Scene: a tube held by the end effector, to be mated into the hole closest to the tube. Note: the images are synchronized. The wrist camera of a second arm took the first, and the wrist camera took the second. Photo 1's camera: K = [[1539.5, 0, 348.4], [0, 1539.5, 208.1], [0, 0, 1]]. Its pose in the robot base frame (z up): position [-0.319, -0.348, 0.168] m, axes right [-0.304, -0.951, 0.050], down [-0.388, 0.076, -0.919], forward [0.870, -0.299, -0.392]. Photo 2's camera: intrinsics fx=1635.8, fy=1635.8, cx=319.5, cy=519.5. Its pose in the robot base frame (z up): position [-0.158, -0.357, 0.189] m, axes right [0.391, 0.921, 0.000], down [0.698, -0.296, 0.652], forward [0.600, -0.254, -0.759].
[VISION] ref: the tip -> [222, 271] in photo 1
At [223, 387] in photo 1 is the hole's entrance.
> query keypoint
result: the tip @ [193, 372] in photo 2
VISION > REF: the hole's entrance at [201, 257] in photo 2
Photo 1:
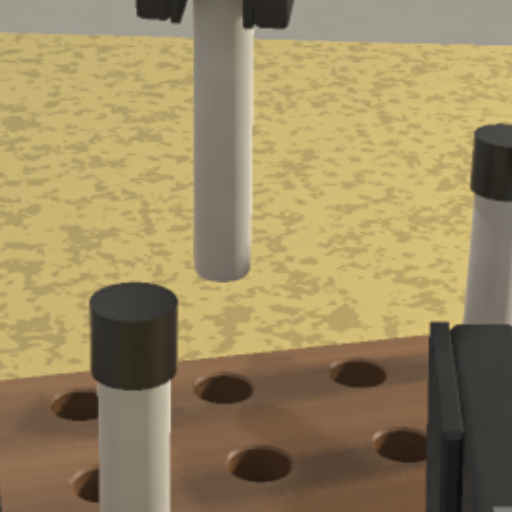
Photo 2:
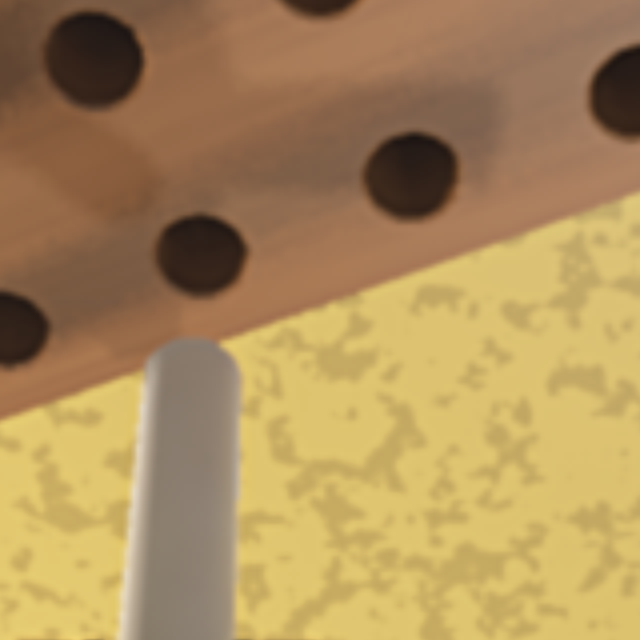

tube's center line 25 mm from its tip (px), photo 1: [223, 143]
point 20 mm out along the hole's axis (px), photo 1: [225, 294]
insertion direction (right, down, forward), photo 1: [-0.05, 0.92, 0.39]
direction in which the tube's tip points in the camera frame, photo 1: [-0.03, 0.93, 0.36]
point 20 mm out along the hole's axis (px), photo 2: [191, 353]
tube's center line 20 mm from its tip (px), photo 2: [185, 495]
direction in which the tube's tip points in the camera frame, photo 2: [-0.02, -0.68, 0.74]
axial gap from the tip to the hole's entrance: 25.0 mm
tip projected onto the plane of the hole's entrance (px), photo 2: [205, 250]
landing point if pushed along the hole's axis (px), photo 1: [220, 389]

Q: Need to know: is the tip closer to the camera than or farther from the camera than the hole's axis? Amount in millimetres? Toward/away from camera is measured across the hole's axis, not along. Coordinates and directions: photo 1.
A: 0.8 mm closer

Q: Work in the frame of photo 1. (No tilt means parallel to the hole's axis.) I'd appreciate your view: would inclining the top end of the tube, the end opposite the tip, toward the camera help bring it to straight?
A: Yes
